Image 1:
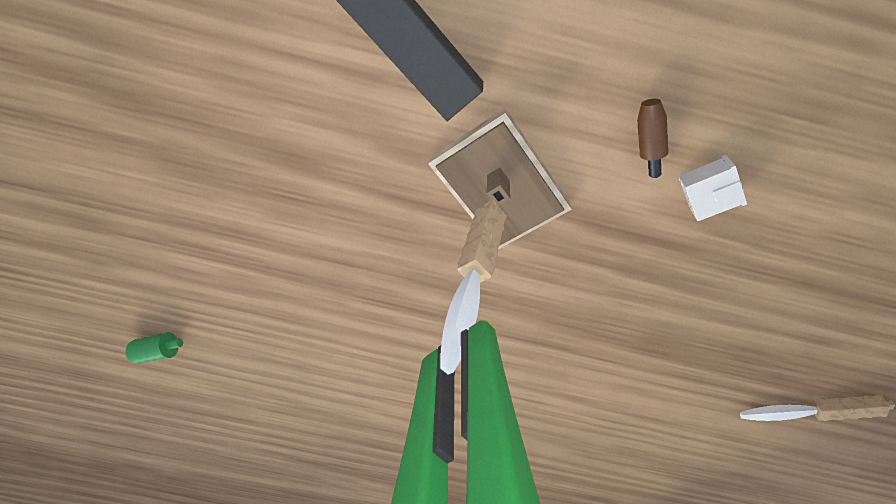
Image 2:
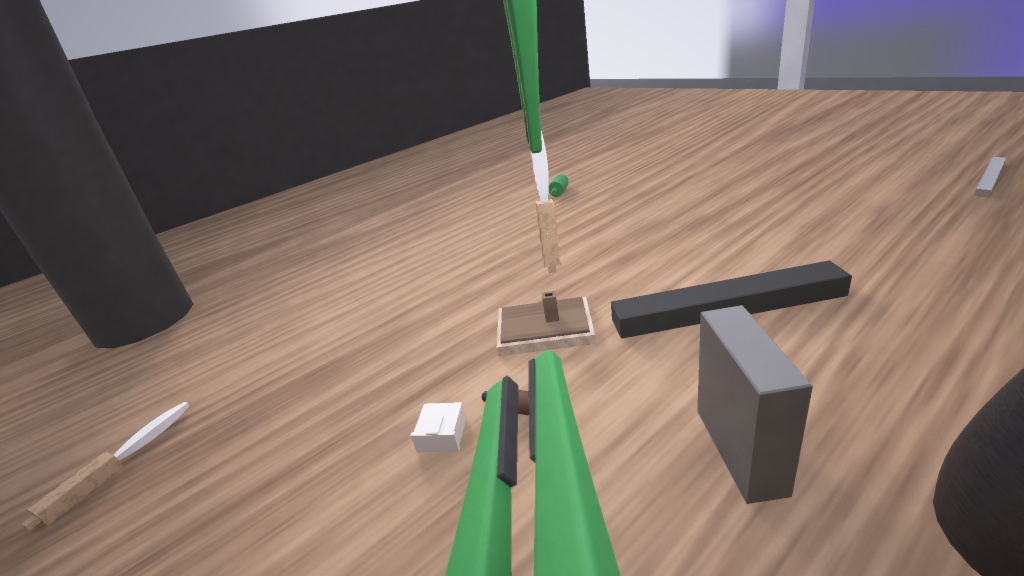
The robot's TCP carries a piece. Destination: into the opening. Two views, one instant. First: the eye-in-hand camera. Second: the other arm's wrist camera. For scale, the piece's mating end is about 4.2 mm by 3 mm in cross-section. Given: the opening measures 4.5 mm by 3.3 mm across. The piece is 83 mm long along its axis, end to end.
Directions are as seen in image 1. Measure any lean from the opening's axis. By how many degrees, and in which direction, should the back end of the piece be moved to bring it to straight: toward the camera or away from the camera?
4°, toward the camera
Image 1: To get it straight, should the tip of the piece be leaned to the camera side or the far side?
Lean it 4° to the far side.
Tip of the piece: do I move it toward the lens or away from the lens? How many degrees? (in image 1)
Away from the lens, 4°
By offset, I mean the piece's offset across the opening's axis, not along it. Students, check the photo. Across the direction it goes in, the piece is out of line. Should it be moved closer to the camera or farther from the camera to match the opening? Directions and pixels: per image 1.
Farther
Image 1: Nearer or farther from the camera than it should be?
nearer
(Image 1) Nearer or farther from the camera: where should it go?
farther
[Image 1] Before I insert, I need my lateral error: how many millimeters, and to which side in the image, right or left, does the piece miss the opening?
2.4 mm, left
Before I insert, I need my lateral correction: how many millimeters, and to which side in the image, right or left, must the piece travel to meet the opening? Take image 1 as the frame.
2.4 mm, right
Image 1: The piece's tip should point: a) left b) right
a
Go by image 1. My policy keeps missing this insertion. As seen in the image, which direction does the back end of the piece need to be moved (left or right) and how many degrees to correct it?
Right, 9 degrees
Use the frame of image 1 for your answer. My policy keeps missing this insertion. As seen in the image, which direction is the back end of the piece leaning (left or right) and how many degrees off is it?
Left, 9 degrees
